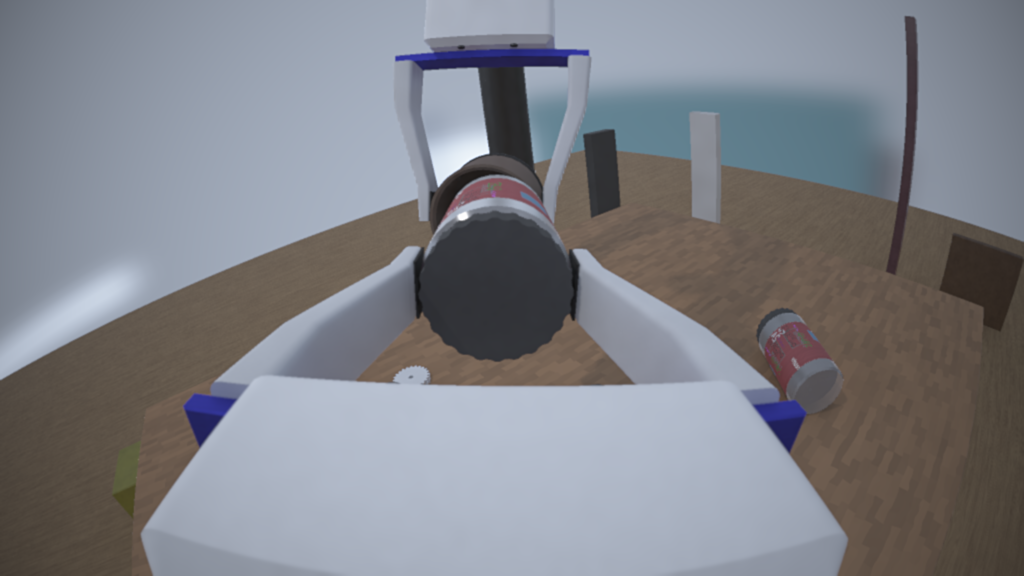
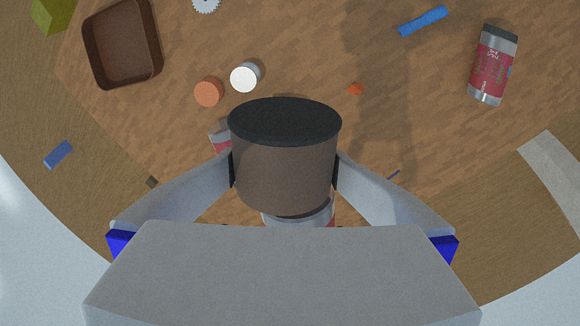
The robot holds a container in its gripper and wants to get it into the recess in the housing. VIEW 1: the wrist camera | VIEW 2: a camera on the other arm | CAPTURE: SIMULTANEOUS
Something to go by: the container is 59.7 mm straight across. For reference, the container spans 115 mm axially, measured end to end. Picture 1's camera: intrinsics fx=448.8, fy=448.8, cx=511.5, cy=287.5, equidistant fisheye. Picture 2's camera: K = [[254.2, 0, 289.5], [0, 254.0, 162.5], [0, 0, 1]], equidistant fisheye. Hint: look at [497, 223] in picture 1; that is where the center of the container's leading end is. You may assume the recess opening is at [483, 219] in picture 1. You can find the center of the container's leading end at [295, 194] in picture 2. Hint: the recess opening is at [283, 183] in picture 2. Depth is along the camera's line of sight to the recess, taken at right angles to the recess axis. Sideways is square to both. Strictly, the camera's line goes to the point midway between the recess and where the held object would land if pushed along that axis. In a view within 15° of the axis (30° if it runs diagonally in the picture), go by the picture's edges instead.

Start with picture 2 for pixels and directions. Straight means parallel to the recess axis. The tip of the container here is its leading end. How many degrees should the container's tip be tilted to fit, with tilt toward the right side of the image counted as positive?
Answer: 7.9°
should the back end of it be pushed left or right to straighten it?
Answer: left
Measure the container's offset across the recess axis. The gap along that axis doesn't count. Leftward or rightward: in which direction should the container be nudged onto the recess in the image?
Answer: Leftward
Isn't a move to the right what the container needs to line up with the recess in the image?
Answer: No
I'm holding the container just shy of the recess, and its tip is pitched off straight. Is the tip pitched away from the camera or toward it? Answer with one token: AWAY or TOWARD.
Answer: AWAY
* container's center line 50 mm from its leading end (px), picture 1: [496, 245]
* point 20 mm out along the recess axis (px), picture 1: [478, 228]
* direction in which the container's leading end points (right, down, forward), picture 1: [-0.03, -0.36, 0.93]
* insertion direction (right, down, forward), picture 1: [0.11, -0.39, 0.92]
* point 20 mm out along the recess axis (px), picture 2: [282, 203]
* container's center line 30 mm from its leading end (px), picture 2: [299, 222]
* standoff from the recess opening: 10 mm
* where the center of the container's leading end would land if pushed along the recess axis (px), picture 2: [296, 183]
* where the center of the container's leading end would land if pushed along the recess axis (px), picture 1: [499, 219]
